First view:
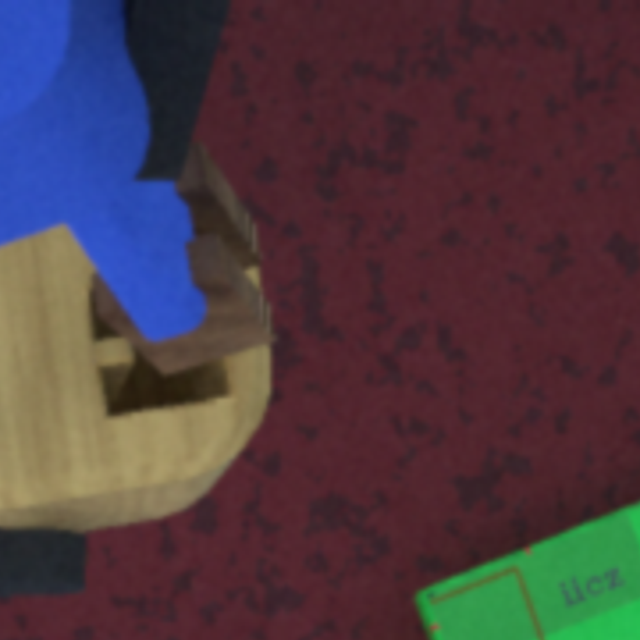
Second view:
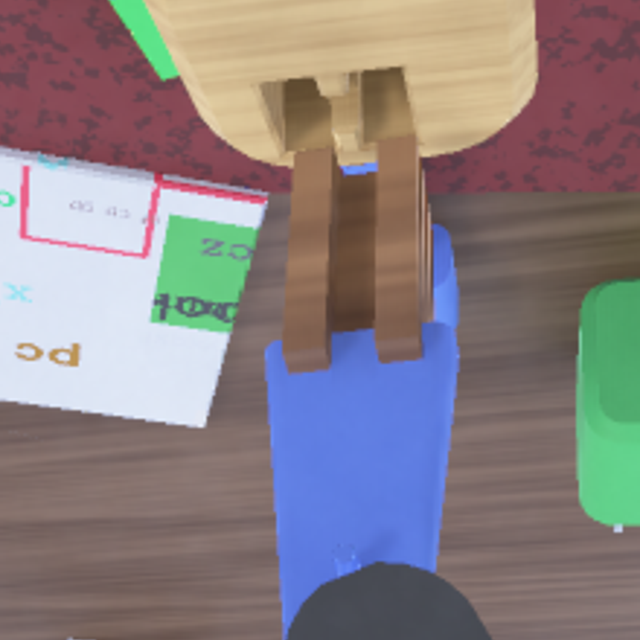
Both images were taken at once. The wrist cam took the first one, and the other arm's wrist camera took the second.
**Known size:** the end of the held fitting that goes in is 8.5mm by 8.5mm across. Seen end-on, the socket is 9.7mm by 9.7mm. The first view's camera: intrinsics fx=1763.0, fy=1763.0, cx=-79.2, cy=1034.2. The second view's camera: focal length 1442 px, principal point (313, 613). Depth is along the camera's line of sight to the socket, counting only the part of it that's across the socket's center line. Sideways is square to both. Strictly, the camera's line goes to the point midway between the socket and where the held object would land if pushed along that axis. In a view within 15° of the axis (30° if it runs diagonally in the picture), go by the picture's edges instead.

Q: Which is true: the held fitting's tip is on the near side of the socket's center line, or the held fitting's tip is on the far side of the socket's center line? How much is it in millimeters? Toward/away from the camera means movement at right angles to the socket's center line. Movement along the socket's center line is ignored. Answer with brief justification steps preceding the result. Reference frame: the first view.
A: The first view: leading end at (210, 302), socket at (160, 342)
The second view: leading end at (365, 189), socket at (340, 115)
Let g be the gap along the axis, d the offset away from the first view's camera, and s the offset to the right in the first view
s ≈ 2.0 mm
In the first view it looks 4.1 mm out along the axis: 0.31 g + 0.95 d - 0.02 s = 4.1
In the second view it looks 5.0 mm out along the axis: 0.87 g + 0.24 d + 0.43 s = 5.0
Solving: g = 3.9 mm, d = 3.1 mm
So: 3.1 mm to the far side
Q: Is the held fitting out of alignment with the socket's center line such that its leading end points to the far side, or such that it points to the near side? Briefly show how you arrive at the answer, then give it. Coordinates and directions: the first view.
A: Leading end at (210, 302)
30 mm back along its center line: (101, 175)
If it were straight, that would be at (304, 134)
The difference has a component of 118.7 px to the near side
At about 17.58 px/mm, that's 118.7 / 17.58 = 6.8 mm
Its back end leans asin(6.8 / 30) = 13° that way, so its leading end points to the far side
So: Far side
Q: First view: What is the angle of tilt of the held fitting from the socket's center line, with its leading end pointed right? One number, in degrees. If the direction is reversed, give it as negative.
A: +18
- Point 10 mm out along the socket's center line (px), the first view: (181, 299)
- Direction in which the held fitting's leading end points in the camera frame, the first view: [0.37, -0.13, 0.92]
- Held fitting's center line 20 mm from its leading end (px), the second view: (360, 401)
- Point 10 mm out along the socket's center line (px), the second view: (343, 250)
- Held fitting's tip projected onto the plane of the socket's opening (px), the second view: (364, 138)
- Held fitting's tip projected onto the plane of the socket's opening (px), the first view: (201, 319)
